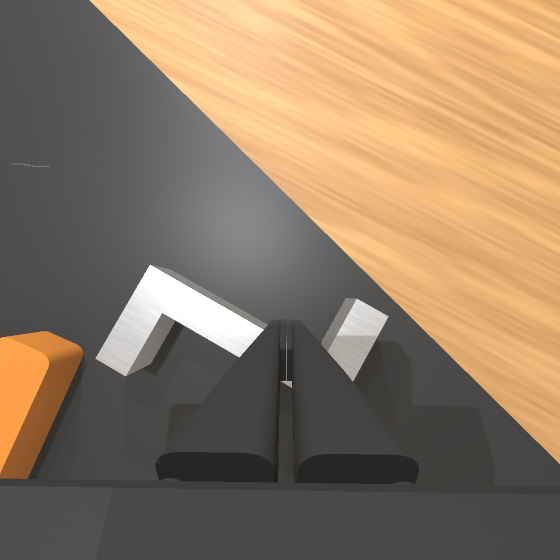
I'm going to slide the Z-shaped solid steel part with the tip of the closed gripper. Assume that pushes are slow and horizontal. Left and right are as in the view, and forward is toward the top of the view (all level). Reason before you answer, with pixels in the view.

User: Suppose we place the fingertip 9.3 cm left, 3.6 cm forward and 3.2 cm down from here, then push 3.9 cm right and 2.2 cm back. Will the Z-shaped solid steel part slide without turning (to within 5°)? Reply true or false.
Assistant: Center of mass: (244, 334)
Path: (91, 248) to (172, 294)
The line of the push goes through the center of mass.
That leaves almost no lever to turn it.
Answer: true
